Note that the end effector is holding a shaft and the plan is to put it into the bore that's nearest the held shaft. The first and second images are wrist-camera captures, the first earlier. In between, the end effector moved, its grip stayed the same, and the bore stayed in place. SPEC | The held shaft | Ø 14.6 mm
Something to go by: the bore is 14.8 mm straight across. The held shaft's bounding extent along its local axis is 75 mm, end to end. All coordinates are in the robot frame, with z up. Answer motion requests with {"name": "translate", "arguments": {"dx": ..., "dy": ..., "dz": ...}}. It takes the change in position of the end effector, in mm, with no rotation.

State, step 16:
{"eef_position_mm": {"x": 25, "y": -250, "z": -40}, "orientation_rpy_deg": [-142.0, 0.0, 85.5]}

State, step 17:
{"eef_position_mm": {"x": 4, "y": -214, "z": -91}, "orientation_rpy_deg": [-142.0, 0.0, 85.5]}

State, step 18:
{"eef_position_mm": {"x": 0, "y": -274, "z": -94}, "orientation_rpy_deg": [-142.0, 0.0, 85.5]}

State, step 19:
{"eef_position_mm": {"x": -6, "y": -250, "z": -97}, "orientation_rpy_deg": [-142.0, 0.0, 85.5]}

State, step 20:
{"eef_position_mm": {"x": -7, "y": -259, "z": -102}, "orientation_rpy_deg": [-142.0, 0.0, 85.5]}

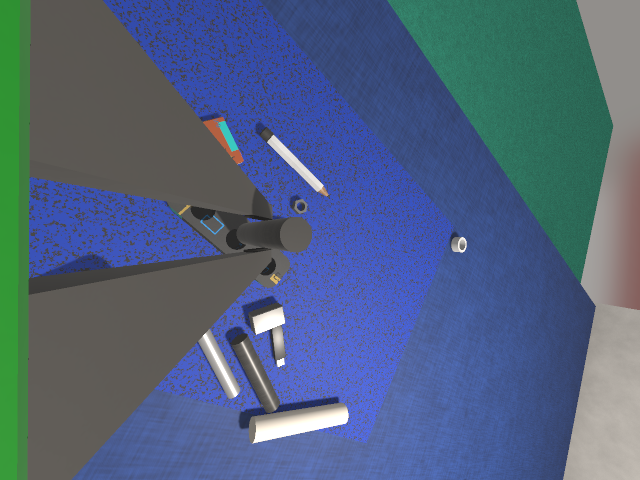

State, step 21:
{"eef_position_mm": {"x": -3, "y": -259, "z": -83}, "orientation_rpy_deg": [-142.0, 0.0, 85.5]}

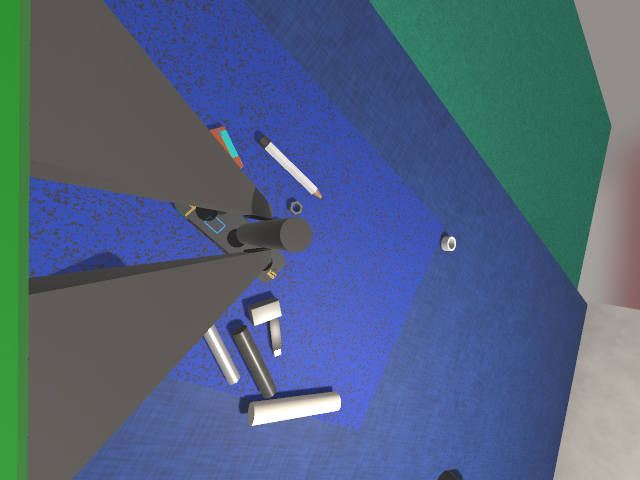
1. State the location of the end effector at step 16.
{"x": 25, "y": -250, "z": -40}
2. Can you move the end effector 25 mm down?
{"name": "translate", "arguments": {"dx": 0, "dy": 0, "dz": -25}}
